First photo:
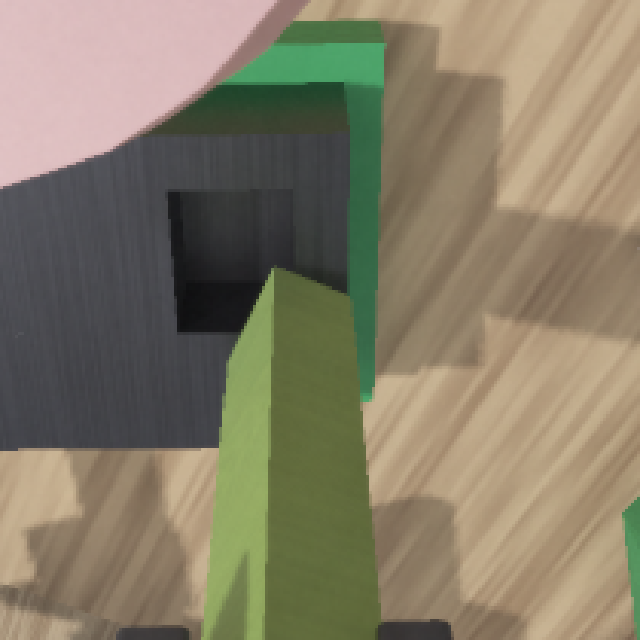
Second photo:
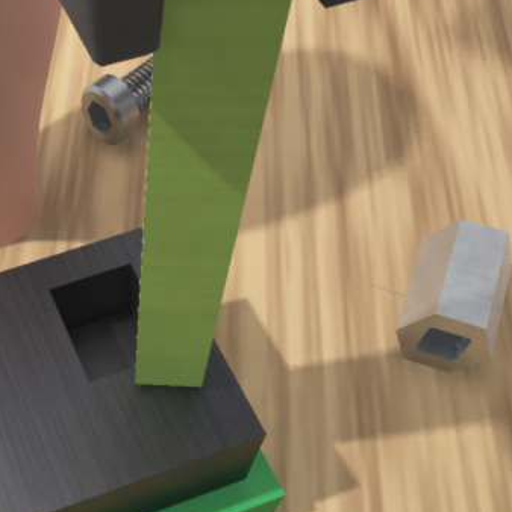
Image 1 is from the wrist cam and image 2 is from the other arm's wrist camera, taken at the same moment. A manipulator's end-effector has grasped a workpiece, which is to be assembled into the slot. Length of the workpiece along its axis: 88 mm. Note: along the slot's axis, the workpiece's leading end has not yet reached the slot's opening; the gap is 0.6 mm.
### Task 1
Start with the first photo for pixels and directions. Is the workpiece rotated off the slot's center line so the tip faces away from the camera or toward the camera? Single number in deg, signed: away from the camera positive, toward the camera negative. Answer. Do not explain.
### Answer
0
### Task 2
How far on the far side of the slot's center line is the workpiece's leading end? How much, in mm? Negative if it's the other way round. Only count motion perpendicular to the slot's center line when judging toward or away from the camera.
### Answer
10.2
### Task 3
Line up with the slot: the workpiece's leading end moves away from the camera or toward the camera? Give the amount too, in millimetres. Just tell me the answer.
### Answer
Toward, 10.2 mm
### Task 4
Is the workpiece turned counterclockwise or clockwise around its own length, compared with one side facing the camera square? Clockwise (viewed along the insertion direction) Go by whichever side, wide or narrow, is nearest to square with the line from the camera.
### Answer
Clockwise
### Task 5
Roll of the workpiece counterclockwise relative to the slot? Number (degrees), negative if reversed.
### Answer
-25
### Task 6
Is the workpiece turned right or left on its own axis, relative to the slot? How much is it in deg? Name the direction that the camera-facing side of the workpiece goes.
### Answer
Right, 25°
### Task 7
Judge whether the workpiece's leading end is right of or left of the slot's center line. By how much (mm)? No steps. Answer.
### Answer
Right, 9.1 mm
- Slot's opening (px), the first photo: [232, 264]
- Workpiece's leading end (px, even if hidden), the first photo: [288, 326]
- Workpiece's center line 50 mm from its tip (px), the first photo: [286, 541]
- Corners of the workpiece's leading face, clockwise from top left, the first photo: [277, 269], [343, 295], [298, 380], [234, 356]
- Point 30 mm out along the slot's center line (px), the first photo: [222, 370]
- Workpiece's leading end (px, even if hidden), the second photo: [168, 346]
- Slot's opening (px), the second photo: [110, 320]
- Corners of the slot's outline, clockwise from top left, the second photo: [48, 289], [130, 263], [176, 352], [89, 382]
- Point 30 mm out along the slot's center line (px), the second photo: [109, 216]
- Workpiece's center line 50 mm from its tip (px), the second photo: [195, 144]
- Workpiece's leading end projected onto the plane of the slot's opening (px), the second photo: [168, 348]
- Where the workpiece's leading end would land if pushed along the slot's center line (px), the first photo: [288, 324]
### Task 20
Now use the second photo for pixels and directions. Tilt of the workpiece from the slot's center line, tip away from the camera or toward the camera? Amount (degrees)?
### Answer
0°
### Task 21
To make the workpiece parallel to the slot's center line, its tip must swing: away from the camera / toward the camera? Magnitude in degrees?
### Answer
0°
